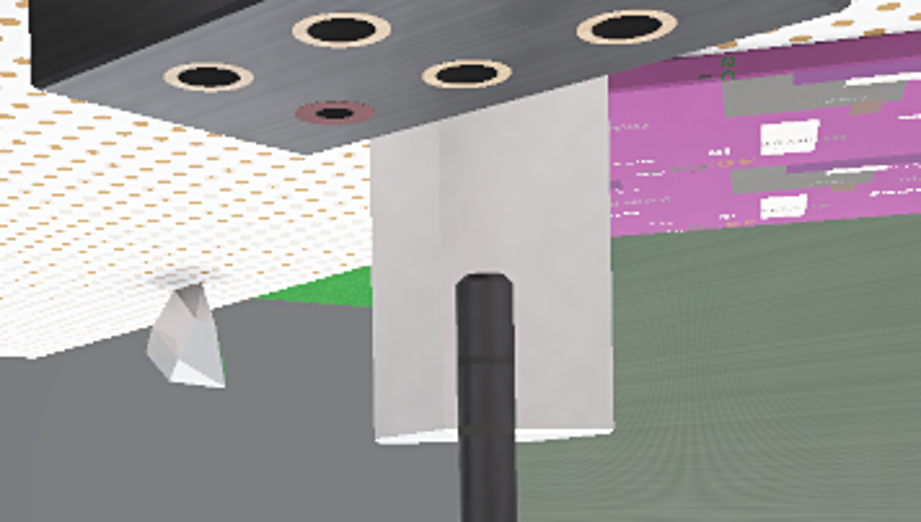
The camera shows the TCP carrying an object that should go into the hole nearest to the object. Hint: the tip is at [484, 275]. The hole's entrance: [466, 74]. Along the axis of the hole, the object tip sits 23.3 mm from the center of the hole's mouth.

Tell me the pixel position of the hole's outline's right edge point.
[498, 72]
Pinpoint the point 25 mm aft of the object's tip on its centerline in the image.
[488, 503]
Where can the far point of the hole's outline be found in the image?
[467, 84]
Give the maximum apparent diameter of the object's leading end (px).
41 px
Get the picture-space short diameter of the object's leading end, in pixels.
7 px
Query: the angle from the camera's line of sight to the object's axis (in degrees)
81°
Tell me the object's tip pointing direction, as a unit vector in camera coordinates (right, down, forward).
[-0.02, -1.00, -0.01]
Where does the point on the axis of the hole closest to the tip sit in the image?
[470, 281]
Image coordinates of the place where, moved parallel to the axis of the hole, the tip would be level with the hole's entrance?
[480, 63]
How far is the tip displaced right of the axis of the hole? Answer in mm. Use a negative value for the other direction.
2
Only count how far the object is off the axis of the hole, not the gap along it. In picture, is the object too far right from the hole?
Yes
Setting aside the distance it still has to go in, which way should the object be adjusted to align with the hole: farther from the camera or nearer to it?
Farther
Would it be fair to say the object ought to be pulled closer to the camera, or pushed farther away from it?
pushed
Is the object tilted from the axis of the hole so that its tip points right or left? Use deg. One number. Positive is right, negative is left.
0
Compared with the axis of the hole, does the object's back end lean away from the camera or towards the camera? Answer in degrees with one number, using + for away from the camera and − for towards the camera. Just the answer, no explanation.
0
